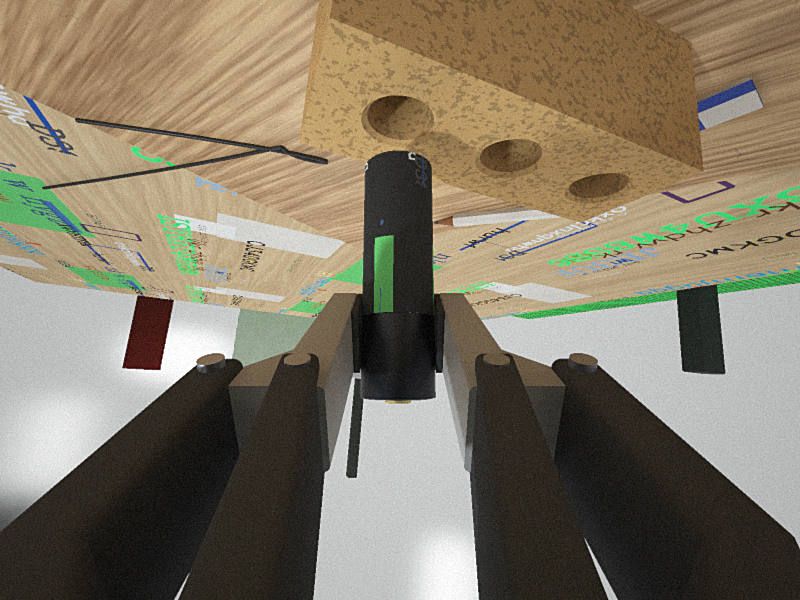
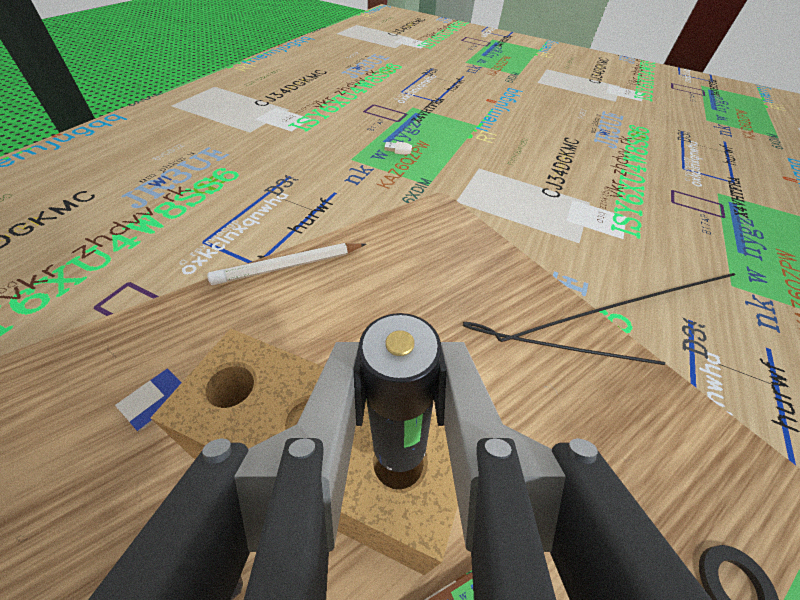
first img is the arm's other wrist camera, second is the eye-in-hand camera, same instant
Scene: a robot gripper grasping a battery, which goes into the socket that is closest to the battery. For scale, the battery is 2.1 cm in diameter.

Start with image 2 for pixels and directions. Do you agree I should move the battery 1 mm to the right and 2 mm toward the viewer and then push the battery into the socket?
Not yet. Swing the battery's back end 4° to the right, pivoting on its tip. Then make that move, and slide it straight in.
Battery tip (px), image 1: (398, 168)
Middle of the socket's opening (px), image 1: (400, 123)
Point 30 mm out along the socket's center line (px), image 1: (393, 212)
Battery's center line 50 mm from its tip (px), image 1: (398, 327)
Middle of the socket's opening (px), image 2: (398, 460)
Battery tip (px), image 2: (399, 444)
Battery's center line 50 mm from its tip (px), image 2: (399, 382)
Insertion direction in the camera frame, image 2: [-0.07, 0.65, 0.76]
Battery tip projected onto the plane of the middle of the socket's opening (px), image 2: (397, 456)
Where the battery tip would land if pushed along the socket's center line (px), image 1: (401, 127)
